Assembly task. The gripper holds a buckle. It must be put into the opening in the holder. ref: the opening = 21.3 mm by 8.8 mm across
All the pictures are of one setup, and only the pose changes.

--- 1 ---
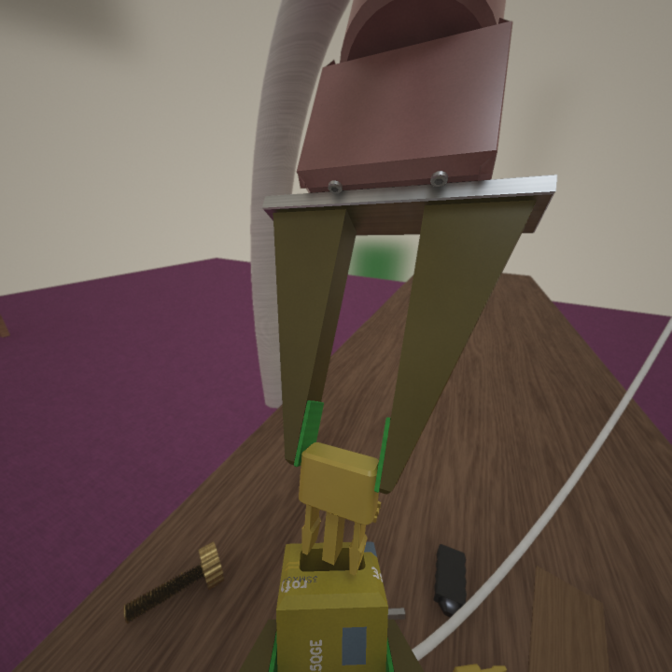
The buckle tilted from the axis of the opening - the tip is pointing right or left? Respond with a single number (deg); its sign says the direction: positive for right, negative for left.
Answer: -5
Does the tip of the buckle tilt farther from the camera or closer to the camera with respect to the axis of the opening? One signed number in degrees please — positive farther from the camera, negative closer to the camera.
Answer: -1
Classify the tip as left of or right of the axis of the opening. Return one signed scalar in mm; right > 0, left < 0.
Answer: 0
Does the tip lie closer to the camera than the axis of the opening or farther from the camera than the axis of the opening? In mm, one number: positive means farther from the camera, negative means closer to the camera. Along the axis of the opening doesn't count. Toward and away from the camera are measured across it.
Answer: -3
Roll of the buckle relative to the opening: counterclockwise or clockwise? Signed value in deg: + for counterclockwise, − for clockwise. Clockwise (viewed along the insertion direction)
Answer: -25
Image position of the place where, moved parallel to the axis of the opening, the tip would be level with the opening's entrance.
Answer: x=332, y=567

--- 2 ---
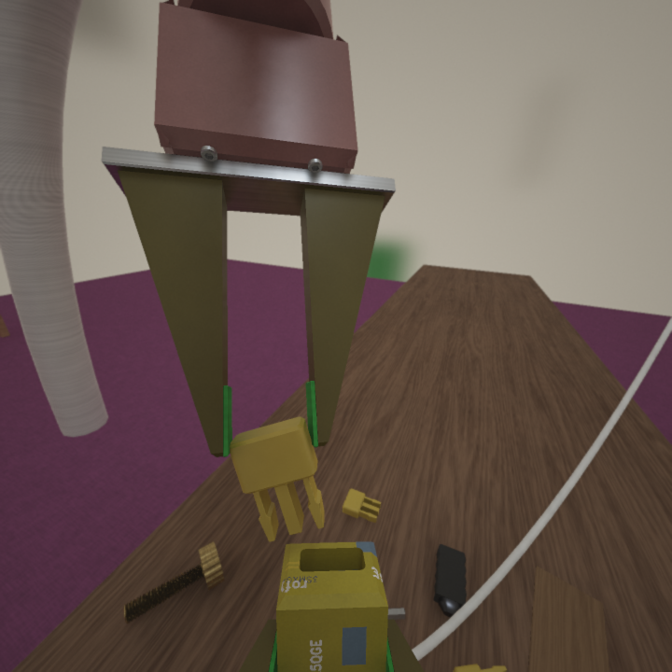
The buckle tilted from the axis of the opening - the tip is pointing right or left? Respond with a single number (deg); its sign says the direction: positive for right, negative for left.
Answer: 16
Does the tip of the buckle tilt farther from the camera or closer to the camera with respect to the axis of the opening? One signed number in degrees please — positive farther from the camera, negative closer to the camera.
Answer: -3
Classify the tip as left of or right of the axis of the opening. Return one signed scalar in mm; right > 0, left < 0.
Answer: -11
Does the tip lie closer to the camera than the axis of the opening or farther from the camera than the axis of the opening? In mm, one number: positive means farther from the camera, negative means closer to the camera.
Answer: 0
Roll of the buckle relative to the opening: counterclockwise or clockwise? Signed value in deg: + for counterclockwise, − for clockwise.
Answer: -2
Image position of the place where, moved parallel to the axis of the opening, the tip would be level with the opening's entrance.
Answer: x=297, y=561

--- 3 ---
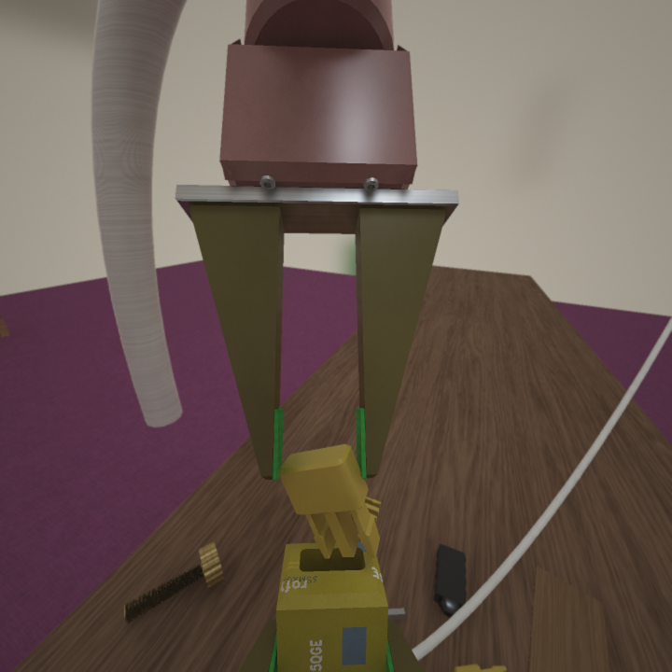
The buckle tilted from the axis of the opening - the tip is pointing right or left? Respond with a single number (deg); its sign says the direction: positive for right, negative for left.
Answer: 22
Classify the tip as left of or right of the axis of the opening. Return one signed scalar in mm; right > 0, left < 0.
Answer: 6
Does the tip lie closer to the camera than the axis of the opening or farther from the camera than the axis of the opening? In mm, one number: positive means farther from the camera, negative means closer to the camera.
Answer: -2
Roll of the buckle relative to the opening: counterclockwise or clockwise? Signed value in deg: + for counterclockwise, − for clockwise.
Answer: -23
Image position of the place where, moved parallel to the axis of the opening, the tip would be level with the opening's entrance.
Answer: x=351, y=564

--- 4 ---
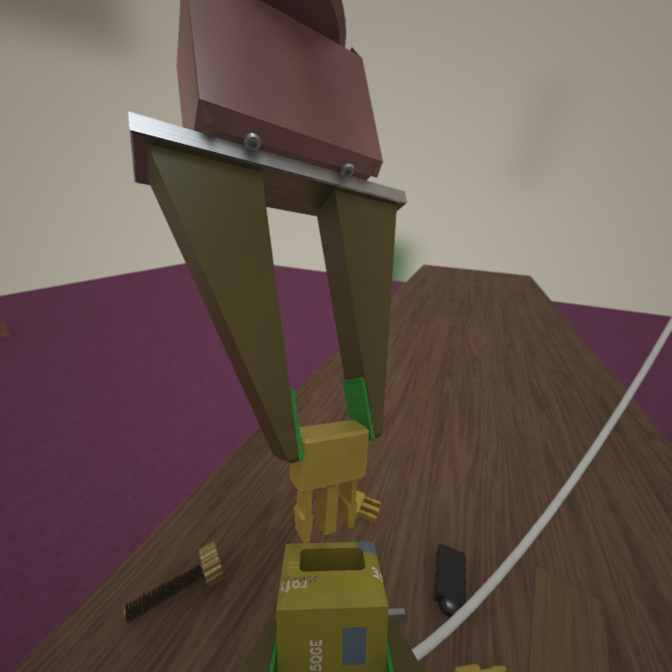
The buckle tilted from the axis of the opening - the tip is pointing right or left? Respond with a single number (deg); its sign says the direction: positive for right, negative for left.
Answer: -3
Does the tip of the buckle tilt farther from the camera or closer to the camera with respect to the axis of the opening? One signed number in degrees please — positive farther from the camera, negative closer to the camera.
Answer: -1
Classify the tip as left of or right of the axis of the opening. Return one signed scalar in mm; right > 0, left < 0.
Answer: -2
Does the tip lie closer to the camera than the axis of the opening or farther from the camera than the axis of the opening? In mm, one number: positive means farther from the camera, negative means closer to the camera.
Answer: 0
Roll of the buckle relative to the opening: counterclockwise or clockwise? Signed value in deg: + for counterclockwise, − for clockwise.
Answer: 26
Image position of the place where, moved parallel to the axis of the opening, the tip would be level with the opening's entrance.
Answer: x=324, y=559

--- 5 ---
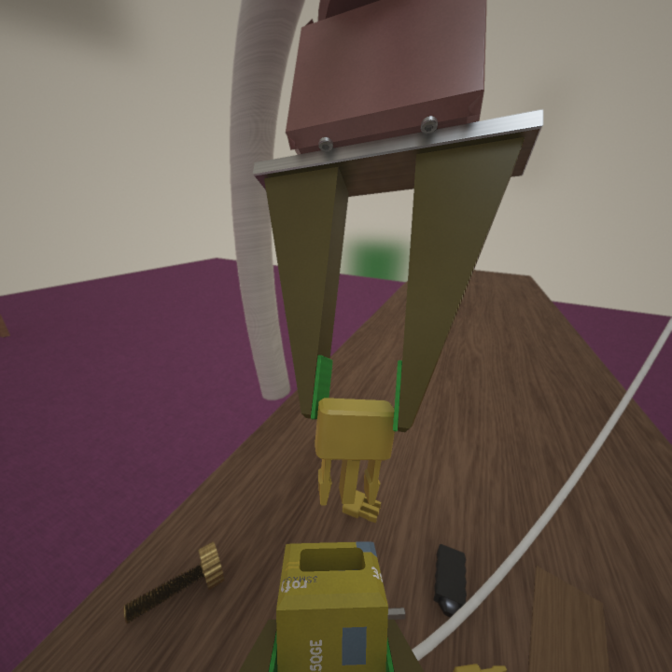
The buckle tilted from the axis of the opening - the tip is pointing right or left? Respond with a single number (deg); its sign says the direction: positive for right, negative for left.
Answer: -6
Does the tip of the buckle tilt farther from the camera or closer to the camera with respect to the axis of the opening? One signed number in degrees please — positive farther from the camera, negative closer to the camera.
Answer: 6
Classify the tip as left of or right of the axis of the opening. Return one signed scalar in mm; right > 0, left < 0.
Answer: 4
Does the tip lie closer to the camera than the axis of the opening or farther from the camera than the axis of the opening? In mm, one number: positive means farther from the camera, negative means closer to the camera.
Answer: 4
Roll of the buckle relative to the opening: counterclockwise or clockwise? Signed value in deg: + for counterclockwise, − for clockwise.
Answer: 5
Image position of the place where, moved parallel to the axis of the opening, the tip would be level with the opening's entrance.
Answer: x=345, y=549

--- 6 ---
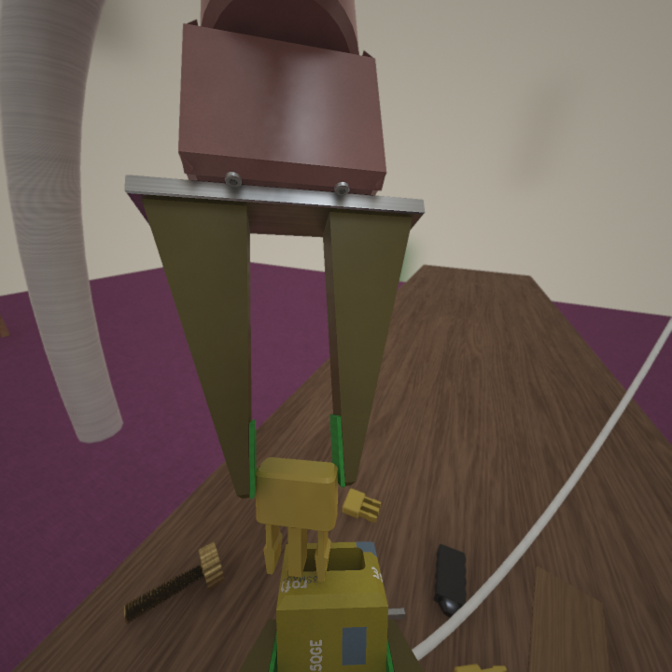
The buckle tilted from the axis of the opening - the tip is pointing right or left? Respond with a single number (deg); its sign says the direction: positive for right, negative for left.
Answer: 0
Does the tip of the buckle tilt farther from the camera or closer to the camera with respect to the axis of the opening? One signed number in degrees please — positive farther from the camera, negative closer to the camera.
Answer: 0
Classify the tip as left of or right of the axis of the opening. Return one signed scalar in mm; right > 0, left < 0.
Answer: -11
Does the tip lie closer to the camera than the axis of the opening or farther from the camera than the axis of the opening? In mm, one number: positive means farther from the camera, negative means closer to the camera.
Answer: -5
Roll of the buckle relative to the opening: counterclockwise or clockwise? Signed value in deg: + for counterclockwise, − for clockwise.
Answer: -11
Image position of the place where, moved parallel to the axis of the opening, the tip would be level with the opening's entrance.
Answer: x=298, y=572

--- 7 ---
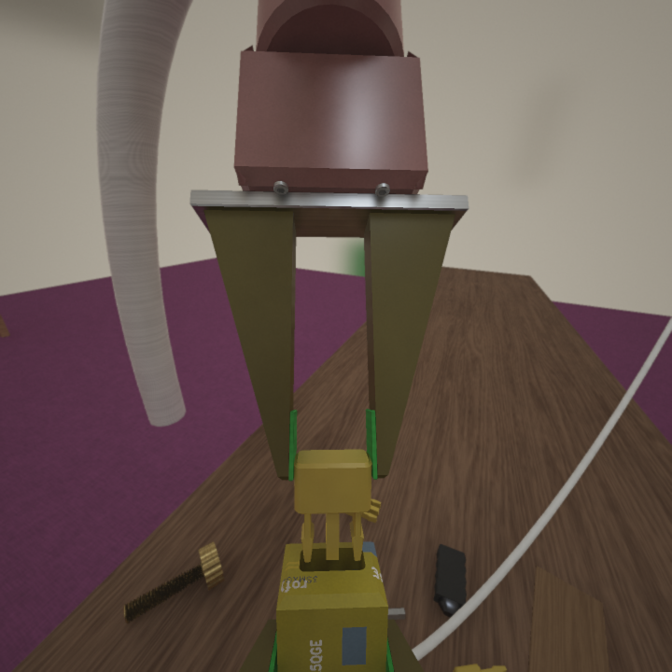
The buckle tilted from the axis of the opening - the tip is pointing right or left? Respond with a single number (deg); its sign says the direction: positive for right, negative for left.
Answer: 0
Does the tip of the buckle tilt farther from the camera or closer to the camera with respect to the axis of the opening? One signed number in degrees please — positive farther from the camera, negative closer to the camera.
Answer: 0
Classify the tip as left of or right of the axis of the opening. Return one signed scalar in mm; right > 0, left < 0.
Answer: 0
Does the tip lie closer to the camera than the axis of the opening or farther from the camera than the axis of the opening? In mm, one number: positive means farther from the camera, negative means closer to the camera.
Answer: 0
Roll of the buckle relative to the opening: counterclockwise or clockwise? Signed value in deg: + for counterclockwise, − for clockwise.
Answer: 0
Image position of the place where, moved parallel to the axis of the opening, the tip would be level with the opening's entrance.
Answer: x=332, y=559
